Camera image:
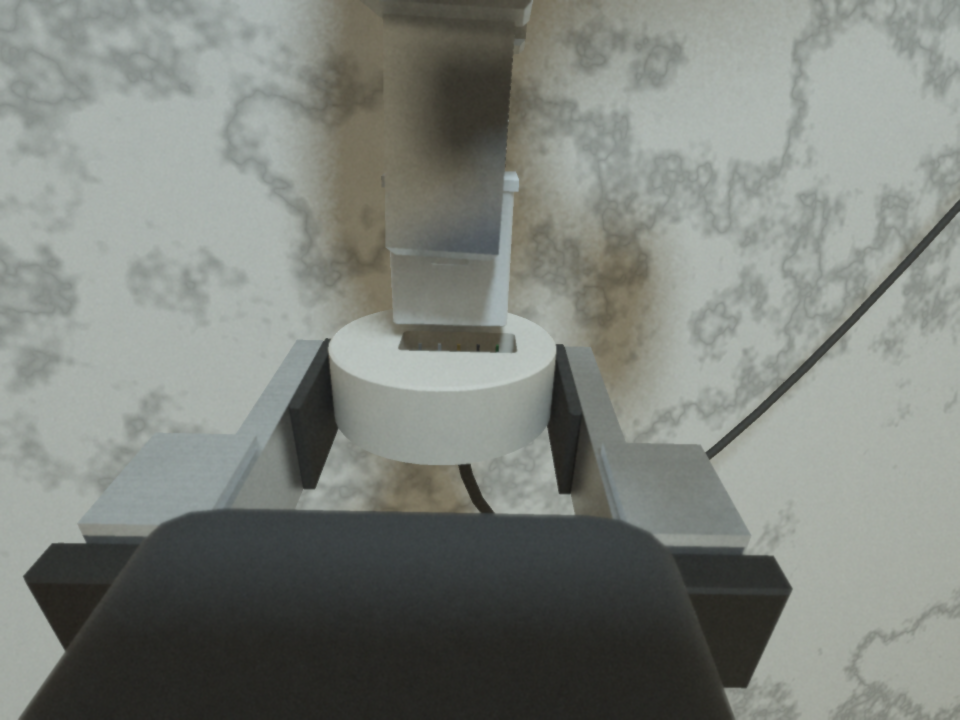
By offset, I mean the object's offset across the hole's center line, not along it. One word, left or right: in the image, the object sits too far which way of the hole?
left
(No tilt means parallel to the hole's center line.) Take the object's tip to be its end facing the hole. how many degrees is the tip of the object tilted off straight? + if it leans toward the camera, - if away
-3°
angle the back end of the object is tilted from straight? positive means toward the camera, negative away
+3°
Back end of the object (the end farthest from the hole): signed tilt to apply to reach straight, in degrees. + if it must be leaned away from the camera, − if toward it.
3°
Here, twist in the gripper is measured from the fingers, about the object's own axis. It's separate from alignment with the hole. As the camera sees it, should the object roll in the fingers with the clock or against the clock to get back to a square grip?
with the clock
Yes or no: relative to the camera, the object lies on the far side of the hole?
Yes
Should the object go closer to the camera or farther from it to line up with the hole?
Closer
